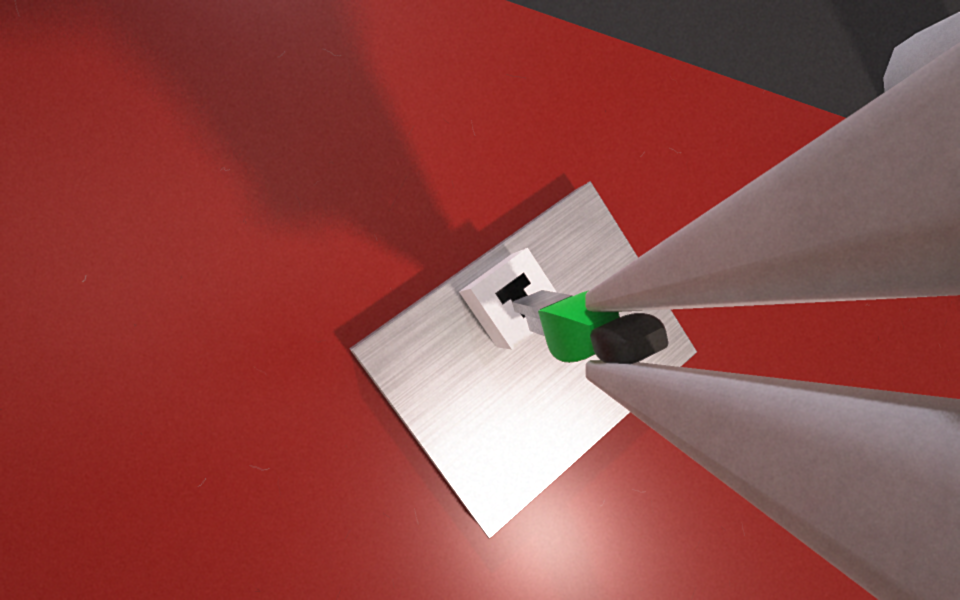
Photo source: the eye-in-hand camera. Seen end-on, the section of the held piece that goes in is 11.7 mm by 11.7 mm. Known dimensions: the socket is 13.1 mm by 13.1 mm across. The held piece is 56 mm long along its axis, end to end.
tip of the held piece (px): (530, 312)
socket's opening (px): (519, 298)
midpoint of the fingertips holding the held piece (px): (603, 335)
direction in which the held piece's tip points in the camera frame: [-0.40, -0.11, 0.91]
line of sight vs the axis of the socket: 21°
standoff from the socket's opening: 8.3 mm
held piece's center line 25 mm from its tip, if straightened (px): (564, 310)
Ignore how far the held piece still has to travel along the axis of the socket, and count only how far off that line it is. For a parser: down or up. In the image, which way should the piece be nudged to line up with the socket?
up
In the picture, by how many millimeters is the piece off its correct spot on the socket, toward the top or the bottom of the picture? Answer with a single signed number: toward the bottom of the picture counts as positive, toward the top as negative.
+5.1 mm
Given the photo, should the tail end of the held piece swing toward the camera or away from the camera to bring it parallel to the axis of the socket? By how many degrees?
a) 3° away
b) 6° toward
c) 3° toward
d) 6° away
b
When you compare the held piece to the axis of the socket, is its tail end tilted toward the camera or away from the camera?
away
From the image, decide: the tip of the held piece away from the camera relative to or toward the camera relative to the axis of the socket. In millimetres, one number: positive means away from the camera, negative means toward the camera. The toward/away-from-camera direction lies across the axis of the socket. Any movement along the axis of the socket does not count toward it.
+0.1
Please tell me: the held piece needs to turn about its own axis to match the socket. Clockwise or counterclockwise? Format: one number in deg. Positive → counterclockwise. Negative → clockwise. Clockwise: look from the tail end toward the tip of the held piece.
+15
